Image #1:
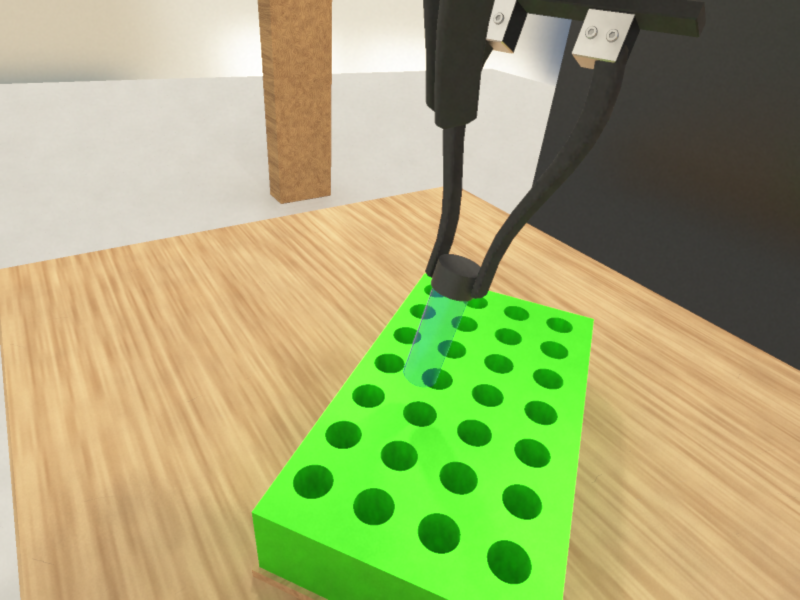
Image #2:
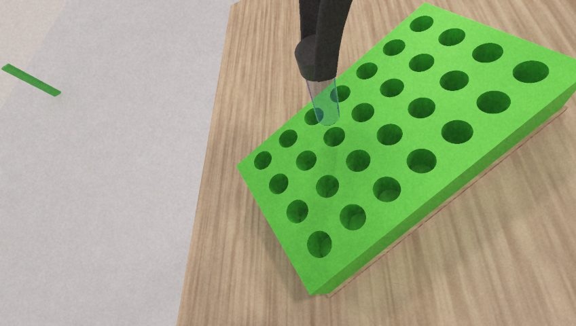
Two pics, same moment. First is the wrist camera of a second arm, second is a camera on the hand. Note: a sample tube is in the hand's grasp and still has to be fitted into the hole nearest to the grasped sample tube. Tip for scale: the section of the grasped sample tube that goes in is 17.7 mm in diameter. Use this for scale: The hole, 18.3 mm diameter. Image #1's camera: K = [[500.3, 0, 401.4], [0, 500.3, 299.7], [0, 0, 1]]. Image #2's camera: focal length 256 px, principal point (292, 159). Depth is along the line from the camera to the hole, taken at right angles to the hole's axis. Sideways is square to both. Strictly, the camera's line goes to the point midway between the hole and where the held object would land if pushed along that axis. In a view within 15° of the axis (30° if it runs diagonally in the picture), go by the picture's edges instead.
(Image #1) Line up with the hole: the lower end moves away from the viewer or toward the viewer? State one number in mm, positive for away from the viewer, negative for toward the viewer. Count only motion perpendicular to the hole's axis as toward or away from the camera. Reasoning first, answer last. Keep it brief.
Image #1: lower end at (419, 376), hole at (419, 413)
Image #2: lower end at (328, 116), hole at (334, 136)
Let g be the gap along the axis, d the offset away from image #1's camera, and s the offset to the right in image #1
s ≈ -3.2 mm
In image #1 it looks 18.3 mm out along the axis: 0.69 g + 0.72 d + 0.01 s = 18.3
In image #2 it looks 3.9 mm across the axis (right is positive): 0.9 d + 0.44 s = 3.9
Solving: g = 20.4 mm, d = 5.9 mm
=> -5.9
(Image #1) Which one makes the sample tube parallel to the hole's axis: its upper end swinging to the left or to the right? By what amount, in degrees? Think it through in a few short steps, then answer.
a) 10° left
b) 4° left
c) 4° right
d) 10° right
Lower end at (419, 376)
50 mm back along its center line: (449, 296)
If it were straight, that would be at (430, 296)
The difference has a component of 19.1 px to the right
At about 2.15 px/mm, that's 19.1 / 2.15 = 8.9 mm
Its upper end leans asin(8.9 / 50) = 10° that way, so its lower end points to the left
=> a
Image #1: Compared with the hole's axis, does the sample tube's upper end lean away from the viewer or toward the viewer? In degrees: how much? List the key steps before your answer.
If it were straight, the sample tube would be seen about 48° from end-on
It's seen about 53° from end-on
Its upper end leans 53 - 48 = 5° away from the viewer, so its lower end points toward the viewer
=> 5° away
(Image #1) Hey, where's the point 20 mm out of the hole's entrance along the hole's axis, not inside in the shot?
(424, 386)
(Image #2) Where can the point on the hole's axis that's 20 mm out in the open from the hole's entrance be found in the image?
(326, 124)
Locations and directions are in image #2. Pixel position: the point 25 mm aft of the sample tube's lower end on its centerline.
(324, 96)
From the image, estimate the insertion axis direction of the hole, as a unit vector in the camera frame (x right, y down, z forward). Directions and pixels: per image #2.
[0.41, 0.40, 0.82]
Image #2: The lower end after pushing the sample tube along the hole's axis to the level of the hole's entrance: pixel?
(335, 129)
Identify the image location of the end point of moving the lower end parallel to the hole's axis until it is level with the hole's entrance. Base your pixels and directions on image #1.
(415, 404)
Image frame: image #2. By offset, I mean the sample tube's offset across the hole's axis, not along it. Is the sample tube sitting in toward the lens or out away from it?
out
